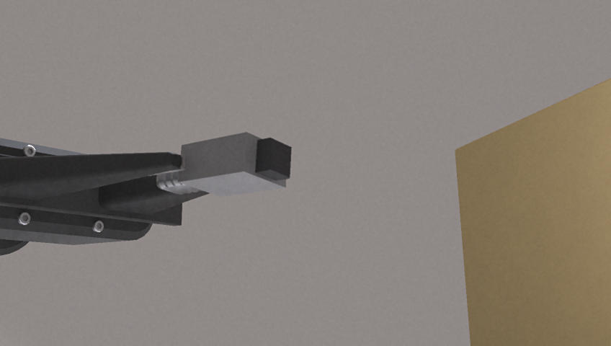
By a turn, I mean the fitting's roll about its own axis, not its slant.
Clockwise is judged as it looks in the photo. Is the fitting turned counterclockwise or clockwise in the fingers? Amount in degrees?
clockwise, 6°
